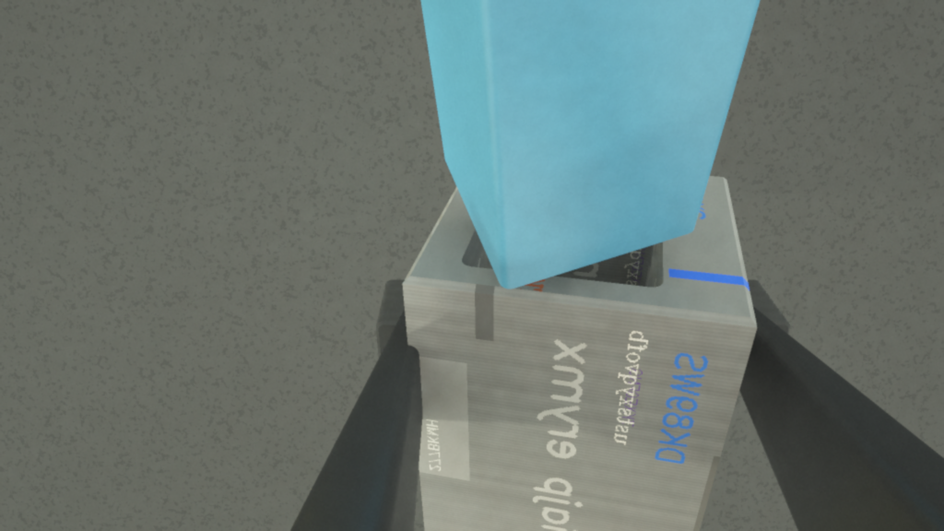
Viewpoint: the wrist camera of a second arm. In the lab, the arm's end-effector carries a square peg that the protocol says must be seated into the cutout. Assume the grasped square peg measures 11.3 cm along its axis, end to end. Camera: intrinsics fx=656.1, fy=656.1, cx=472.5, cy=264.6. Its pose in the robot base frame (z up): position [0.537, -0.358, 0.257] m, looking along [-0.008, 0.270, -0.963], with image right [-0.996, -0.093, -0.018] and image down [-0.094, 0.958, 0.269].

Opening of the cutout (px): (569, 226)
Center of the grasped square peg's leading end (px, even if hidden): (561, 195)
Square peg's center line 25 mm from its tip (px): (567, 51)
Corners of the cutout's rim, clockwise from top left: (497, 179), (661, 194), (663, 288), (459, 265)
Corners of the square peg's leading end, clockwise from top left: (452, 162), (604, 119), (685, 232), (508, 287)
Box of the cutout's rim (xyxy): [459, 179, 663, 288]
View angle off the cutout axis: 60 deg
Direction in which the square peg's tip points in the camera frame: [0.08, 0.61, 0.79]
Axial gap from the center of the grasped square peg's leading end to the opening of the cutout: 8.0 mm
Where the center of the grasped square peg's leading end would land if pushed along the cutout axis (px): (558, 240)
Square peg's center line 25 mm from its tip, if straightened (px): (572, 23)

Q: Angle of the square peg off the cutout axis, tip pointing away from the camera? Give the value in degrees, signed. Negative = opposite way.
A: +19

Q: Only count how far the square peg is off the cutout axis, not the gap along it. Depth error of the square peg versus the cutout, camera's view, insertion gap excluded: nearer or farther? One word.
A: nearer

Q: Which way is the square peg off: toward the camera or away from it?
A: Toward the camera, 4.6 mm.

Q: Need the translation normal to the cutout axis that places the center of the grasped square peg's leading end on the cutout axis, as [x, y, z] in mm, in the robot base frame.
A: [-2.0, -1.5, -4.1]

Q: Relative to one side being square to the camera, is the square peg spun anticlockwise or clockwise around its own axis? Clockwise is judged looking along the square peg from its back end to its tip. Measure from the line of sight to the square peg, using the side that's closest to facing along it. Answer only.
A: Anticlockwise

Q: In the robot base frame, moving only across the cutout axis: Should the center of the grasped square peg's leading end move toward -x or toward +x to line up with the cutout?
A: -x

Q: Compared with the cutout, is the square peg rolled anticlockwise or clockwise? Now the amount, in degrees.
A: Anticlockwise, 30 deg

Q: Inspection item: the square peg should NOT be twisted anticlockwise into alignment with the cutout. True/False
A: True

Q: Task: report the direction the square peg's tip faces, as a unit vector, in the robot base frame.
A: [-0.14, 0.79, -0.60]
